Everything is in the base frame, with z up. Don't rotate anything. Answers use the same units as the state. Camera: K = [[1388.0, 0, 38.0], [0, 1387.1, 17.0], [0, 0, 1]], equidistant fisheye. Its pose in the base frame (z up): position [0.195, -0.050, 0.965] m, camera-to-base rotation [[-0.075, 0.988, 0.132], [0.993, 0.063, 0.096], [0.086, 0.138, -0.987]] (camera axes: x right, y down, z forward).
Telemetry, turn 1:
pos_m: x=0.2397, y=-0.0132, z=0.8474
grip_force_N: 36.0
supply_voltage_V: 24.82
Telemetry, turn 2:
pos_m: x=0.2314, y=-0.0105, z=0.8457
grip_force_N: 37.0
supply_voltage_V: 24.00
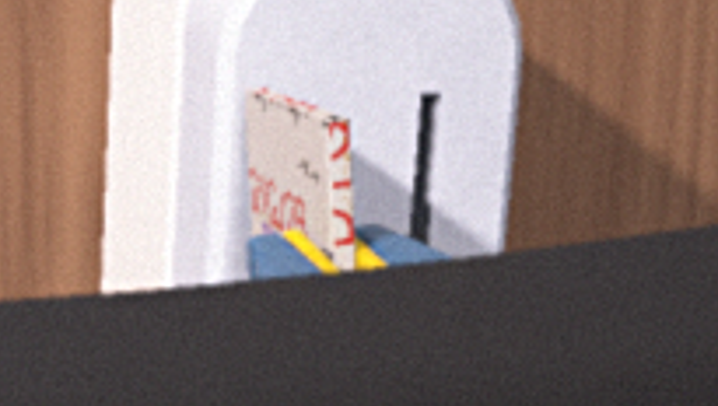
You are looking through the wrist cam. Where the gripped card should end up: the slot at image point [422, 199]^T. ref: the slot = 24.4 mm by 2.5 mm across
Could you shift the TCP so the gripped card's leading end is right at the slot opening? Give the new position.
x=0.2313, y=0.0089, z=0.8443

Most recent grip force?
37.0 N
